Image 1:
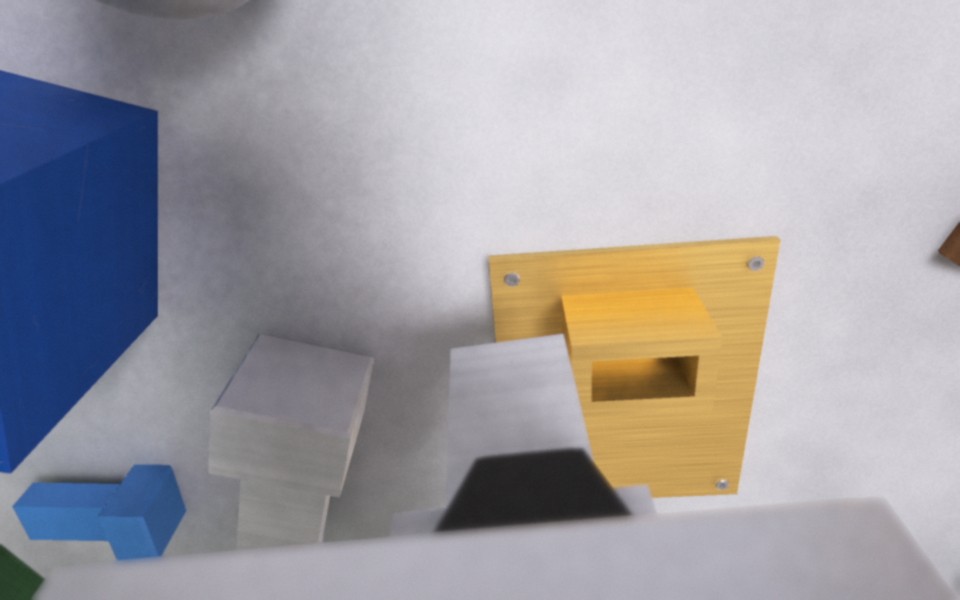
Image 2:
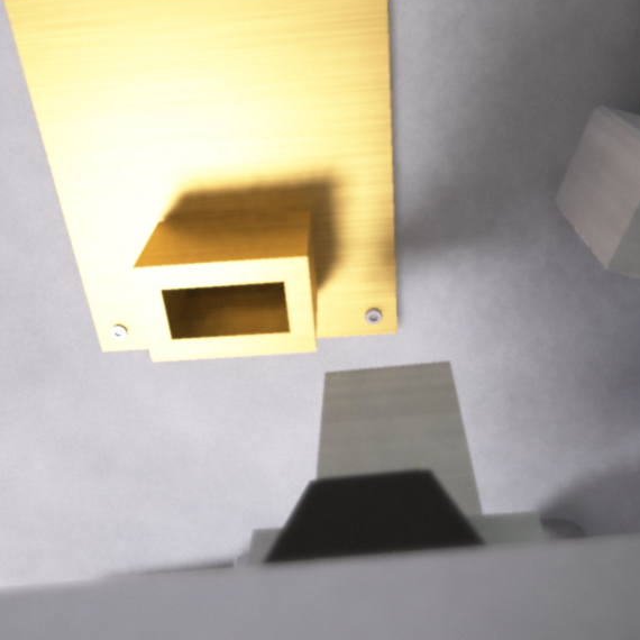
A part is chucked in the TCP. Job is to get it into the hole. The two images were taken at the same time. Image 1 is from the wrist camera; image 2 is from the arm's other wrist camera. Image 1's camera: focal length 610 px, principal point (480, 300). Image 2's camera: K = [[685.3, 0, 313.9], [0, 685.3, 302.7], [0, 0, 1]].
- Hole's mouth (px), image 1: (644, 379)
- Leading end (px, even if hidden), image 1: (509, 358)
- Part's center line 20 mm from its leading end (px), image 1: (516, 425)
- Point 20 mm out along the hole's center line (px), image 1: (665, 439)
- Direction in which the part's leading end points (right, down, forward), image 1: [-0.02, -0.52, 0.85]
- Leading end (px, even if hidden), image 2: (389, 387)
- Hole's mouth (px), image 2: (226, 311)
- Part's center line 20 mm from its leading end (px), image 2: (393, 456)
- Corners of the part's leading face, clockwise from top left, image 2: (332, 373), (443, 363), (445, 400), (338, 409)
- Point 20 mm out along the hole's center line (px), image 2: (210, 371)
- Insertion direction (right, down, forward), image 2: [0.02, -0.49, 0.87]
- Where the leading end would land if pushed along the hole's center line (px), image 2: (386, 361)
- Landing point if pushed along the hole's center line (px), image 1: (508, 336)
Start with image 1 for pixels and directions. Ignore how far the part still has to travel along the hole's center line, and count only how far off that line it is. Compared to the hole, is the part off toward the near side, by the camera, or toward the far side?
Toward the near side, 18.5 mm.
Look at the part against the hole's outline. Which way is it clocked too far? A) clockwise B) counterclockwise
B
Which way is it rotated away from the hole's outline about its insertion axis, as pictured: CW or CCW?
CCW
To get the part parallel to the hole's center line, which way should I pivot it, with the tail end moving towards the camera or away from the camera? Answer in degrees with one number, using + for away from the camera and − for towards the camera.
-2.6
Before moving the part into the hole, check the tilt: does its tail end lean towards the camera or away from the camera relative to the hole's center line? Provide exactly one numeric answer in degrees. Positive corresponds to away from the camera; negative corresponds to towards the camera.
2.6
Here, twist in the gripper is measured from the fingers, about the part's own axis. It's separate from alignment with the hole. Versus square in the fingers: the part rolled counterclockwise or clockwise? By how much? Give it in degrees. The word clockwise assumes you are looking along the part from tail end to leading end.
0.0°
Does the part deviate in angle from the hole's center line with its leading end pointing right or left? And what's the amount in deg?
Left, 1.7°
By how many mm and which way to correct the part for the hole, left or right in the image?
27.8 mm right
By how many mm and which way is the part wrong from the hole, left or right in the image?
27.8 mm left
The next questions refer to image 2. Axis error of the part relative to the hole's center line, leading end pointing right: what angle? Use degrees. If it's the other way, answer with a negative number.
2.4
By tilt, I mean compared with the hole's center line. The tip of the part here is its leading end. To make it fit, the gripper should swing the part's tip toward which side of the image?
Left
